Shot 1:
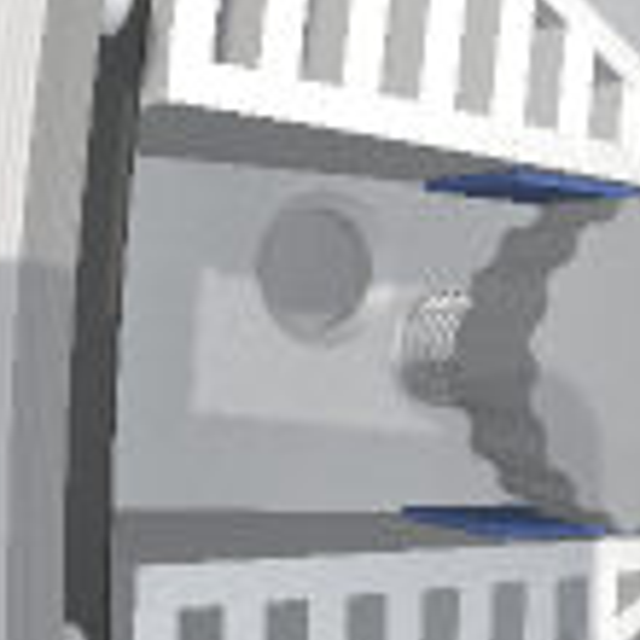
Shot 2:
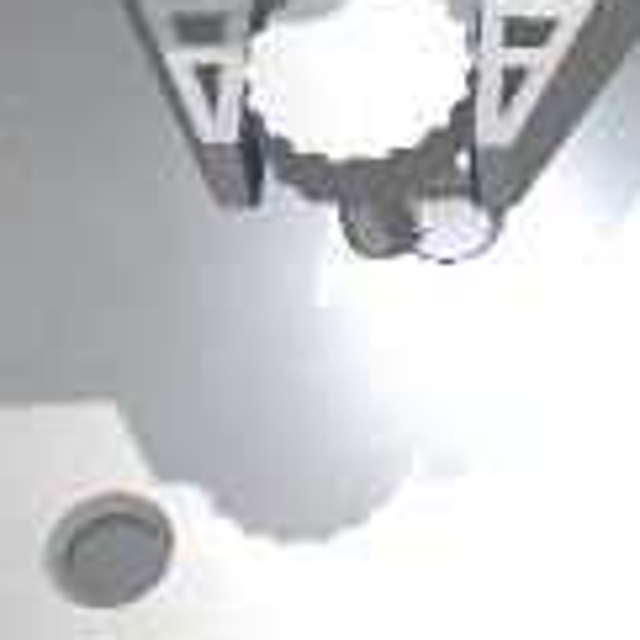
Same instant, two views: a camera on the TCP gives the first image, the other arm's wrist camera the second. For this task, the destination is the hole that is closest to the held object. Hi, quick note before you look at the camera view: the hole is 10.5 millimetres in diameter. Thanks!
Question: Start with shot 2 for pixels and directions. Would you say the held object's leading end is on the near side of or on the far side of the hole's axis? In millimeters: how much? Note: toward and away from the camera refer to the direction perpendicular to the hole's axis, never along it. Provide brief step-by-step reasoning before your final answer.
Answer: Shot 2: tip at (384, 226), hole at (448, 214)
Shot 1: tip at (439, 348), hole at (328, 268)
Let g be the gap along the axis, d the offset away from shot 2's camera, and s the offset to the right in shot 2
s ≈ -7.5 mm
In shot 2 it looks -0.5 mm out along the axis: 0.54 g + 0.84 d + 0.02 s = -0.5
In shot 1 it looks 9.4 mm out along the axis: 0.44 g - 0.89 d - 0.07 s = 9.4
Solving: g = 8.4 mm, d = -5.8 mm
Final answer: Near side, 5.8 mm
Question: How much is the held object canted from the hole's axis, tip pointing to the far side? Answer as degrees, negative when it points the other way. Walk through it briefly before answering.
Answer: If it were straight, the held object would be seen about 33° from end-on
It's seen about 33° from end-on
Its back end leans 33 - 33 = 0°
Final answer: 0
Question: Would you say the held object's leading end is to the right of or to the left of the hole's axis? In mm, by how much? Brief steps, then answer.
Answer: Tip at (384, 226), hole at (448, 214)
Gap along the axis ≈ 8.4 mm
Pushed straight in, it lands at (390, 264)
Its miss has a component of 64.5 px left
Scale that way ≈ 8.56 px/mm
Offset = 64.5 / 8.56 = 7.5 mm
Final answer: Left, 7.5 mm
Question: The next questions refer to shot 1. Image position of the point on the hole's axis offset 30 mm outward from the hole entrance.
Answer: (514, 264)
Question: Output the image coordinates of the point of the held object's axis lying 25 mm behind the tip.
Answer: (614, 361)
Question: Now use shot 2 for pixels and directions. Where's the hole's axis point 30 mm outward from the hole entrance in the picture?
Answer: (430, 68)
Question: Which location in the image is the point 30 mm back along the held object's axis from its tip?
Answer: (359, 75)
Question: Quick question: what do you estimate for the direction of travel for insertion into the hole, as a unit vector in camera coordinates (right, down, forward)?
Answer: [-0.04, 0.59, 0.81]
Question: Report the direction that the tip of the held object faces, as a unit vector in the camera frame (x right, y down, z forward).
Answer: [-0.04, 0.59, 0.81]
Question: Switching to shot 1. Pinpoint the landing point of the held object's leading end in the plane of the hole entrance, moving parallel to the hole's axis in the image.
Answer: (392, 345)
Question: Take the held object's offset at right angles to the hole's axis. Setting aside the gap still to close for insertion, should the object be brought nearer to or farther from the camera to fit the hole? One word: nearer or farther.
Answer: nearer
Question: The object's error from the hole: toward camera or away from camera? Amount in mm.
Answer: Away from camera, 6.7 mm.
